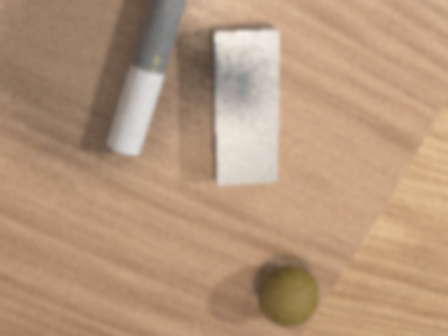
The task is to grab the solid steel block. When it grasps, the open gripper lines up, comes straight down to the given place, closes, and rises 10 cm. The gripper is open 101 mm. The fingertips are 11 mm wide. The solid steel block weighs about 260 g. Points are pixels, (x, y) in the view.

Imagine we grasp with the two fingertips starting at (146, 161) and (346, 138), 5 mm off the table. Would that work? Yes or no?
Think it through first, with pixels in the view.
Way in: clear.
The fingers overlap it by 10 mm from their tips.
Width at the pads: 29 mm
Once gripped, the pads press on it head-on.
Weight: about 260 g
Center of mass: (244, 105), 24 mm horizontally from the middle of where it's gripped
The pads can hold that.
Answer: Yes
